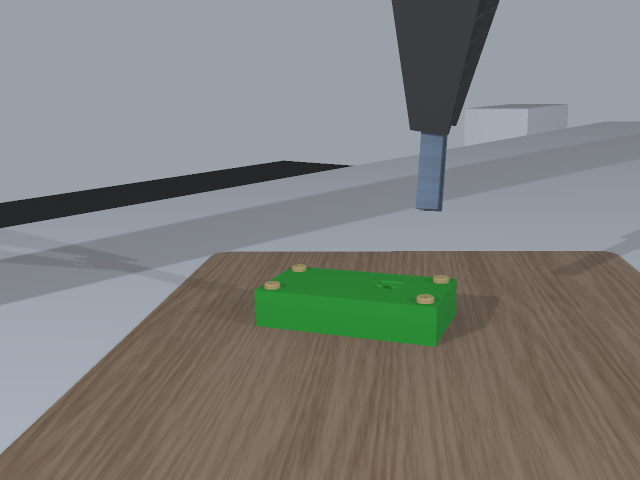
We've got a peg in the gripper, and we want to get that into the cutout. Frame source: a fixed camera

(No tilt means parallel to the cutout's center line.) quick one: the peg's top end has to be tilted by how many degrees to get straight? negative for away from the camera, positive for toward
+16.3°

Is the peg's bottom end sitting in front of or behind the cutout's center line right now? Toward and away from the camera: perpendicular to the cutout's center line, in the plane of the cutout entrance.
In front

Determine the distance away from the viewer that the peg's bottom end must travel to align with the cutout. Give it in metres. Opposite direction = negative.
0.0040

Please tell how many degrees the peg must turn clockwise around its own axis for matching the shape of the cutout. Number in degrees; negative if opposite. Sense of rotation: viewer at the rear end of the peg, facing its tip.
0.0

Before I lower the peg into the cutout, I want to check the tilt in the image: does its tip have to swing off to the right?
Yes

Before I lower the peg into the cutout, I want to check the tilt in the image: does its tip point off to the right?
No

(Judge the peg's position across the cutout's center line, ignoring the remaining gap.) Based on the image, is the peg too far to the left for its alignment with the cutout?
No

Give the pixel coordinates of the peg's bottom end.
(428, 209)

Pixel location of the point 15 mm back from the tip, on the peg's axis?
(431, 172)

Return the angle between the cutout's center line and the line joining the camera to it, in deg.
73.1

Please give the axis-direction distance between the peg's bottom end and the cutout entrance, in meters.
0.0322

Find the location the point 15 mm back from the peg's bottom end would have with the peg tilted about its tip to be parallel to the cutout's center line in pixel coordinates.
(429, 171)

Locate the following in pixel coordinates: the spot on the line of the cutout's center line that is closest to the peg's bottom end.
(387, 208)

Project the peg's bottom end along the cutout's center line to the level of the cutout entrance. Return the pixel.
(428, 288)

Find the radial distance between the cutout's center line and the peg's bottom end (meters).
0.0168
